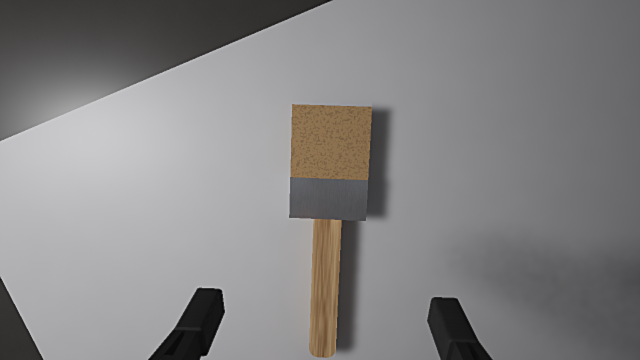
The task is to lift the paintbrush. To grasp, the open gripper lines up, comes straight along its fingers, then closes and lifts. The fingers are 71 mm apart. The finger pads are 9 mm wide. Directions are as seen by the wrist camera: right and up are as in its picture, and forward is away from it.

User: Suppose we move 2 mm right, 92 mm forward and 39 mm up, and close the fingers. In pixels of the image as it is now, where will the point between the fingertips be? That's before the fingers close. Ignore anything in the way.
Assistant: [326, 186]

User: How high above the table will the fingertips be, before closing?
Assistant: 9 mm

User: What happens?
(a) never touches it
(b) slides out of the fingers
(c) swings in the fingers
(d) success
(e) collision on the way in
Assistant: d
